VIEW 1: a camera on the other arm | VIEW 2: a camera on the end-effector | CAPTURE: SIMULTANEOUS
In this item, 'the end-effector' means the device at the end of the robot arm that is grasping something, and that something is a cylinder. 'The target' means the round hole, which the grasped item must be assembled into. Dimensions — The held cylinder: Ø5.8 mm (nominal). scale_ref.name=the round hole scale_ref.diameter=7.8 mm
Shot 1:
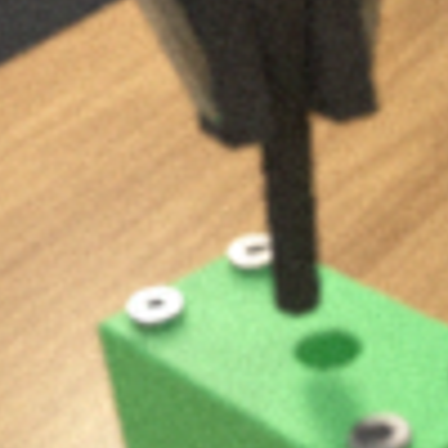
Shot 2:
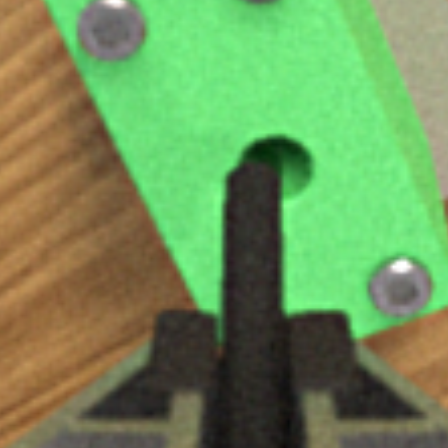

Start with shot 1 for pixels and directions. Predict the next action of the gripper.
Tilt the cylinder's rear end 3 degrees left and 9 degrees to the far side, pivoting on its leading end. Shift the cylinder 2.7 mm right and 1.2 mm to the near side. Then push it straight in.
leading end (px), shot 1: [297, 300]
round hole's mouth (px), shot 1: [328, 348]
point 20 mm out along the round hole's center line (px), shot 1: [308, 198]
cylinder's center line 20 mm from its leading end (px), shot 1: [287, 158]
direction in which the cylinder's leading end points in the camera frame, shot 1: [0.02, 0.75, 0.66]
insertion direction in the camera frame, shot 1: [0.08, 0.84, 0.53]
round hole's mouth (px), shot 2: [275, 171]
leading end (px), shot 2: [252, 185]
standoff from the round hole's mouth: 6.3 mm
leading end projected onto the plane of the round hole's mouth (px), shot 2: [253, 155]
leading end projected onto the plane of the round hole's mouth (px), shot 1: [303, 346]
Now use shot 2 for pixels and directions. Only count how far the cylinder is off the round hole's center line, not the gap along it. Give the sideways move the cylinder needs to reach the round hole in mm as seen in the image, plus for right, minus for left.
+2.3 mm
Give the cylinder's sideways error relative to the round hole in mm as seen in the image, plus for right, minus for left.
-2.3 mm
